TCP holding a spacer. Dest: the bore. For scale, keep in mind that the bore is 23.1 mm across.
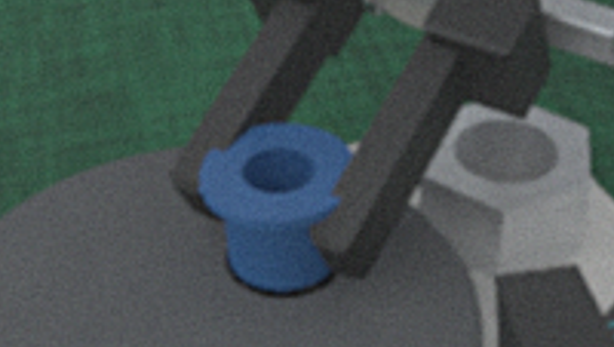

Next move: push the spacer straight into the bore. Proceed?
Yes. It's lined up and straight, so push it straight in.
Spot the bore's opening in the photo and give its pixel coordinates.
(286, 255)
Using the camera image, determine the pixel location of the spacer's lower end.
(283, 251)
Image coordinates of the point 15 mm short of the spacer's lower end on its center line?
(279, 192)
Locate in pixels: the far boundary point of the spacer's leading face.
(281, 215)
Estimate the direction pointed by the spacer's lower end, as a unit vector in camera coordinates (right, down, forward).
[0.02, 0.72, 0.69]
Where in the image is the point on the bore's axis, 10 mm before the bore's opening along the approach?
(283, 216)
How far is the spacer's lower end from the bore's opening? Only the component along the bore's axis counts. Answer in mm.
0.9 mm
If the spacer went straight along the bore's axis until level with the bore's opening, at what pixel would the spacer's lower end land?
(284, 254)
